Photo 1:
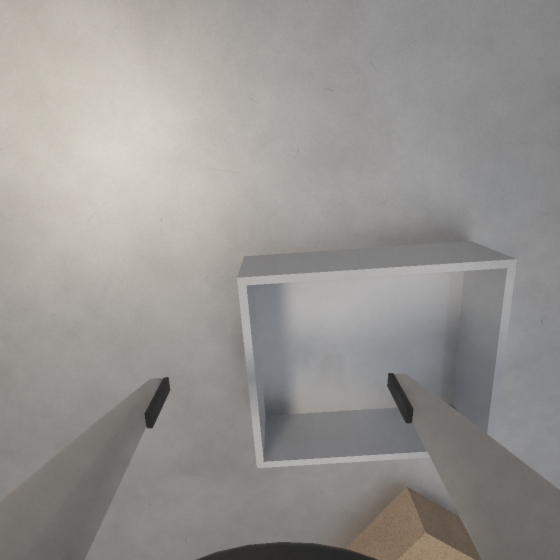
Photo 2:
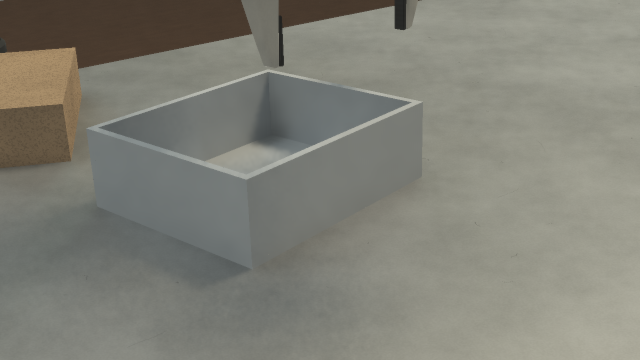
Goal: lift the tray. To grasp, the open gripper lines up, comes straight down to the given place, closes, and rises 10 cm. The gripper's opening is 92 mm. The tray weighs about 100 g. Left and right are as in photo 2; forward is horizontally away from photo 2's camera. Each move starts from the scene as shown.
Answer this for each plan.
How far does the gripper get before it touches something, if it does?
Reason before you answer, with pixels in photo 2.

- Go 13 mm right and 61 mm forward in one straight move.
Path of the gripper's tip: [343, 46] to [363, 19]
Height above the table: 69 mm to 69 mm
Nothing is in the way.
Answer: All the way

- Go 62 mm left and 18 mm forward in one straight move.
Path of the gripper's tip: [343, 46] to [226, 41]
Height above the table: 69 mm to 69 mm
Nothing is in the way.
Answer: All the way

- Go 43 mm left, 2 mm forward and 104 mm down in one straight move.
Path of the gripper's tip: [343, 46] to [270, 228]
Height above the table: 69 mm to -35 mm
After 73 mm, a finger hits the tray at [232, 194].
Answer: About 73 mm

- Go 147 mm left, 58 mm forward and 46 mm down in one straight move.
Path of the gripper's tip: [343, 46] to [98, 104]
Height above the table: 69 mm to 23 mm
After 153 mm, a finger hits the box at [39, 105].
Answer: About 153 mm

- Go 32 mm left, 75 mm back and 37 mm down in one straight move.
Path of the gripper's tip: [343, 46] to [278, 167]
Height above the table: 69 mm to 32 mm
After 67 mm, a finger hits the tray at [217, 165].
Answer: About 67 mm
